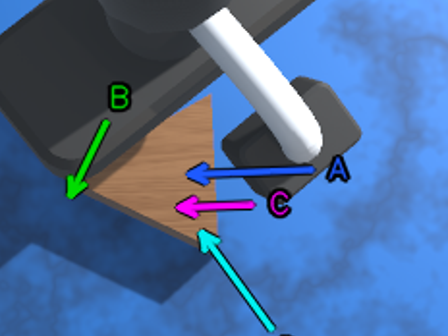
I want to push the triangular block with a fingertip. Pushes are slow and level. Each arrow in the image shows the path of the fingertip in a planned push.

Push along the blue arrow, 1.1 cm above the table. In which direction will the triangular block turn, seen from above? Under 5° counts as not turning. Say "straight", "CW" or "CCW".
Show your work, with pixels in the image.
The push goes from (311, 169) to (190, 174).
In the image, it goes mostly left.
The center of mass is at (164, 178).
The push's line passes through the center of mass.
Pushing left, through the center of mass, slides it with almost no turn.
Answer: straight
